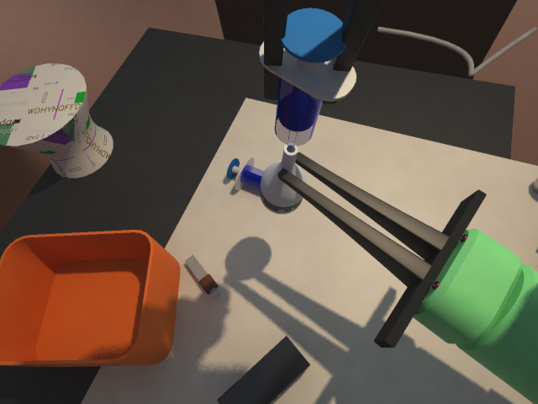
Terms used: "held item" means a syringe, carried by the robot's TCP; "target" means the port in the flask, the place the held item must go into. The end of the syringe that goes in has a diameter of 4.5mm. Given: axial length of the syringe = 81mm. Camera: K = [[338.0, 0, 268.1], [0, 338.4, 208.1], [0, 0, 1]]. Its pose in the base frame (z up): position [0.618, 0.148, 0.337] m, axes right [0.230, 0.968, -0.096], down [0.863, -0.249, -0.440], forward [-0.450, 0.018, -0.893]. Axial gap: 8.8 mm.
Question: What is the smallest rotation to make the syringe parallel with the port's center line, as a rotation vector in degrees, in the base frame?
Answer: [0, 0, 0]
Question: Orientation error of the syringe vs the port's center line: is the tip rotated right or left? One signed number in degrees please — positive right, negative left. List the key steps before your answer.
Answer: Tip at (290, 147)
50 mm back along its center line: (302, 89)
If it were straight, that would be at (302, 89)
The difference has a component of 0.0 px right
At about 2.19 px/mm, that's 0.0 / 2.19 = 0.0 mm
Its rear end leans asin(0.0 / 50) = 0° that way
Answer: 0
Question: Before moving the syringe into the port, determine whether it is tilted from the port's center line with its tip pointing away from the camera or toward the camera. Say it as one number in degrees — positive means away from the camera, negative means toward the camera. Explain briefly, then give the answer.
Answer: Tip at (290, 147)
50 mm back along its center line: (302, 89)
If it were straight, that would be at (302, 89)
The difference has a component of 0.0 px away from the camera
At about 1.77 px/mm, that's 0.0 / 1.77 = 0.0 mm
Its rear end leans asin(0.0 / 50) = 0° that way
Answer: 0
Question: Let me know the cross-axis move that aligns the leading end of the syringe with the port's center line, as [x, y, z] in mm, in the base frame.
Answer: [-3.4, 2.4, 0.2]
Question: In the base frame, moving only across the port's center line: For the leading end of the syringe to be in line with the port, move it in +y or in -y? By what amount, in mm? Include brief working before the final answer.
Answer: Move right ≈ 0.7 mm, along [0.41, 0.90, -0.16]
Move away from the camera ≈ 4.1 mm, along [-0.90, 0.43, 0.06]
y: 0.7 × 0.9 + 4.1 × 0.43 = 2.4 mm
Answer: 2.4 mm +y
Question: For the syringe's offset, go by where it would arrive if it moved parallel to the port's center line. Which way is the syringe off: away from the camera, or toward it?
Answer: toward
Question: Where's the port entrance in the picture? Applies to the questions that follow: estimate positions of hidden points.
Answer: (291, 149)
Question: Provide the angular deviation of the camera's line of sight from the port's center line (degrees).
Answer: 31
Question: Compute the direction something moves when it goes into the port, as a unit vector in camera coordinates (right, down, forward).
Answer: [-0.05, 0.35, 0.93]
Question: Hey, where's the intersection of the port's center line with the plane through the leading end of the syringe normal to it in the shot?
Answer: (292, 141)
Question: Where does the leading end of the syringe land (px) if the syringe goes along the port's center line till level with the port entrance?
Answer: (288, 154)
